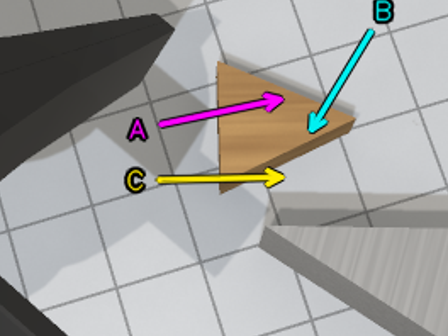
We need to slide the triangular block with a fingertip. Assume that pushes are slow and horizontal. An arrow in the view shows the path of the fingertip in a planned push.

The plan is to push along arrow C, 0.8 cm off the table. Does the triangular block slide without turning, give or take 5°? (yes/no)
no

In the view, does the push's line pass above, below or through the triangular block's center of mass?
Below it
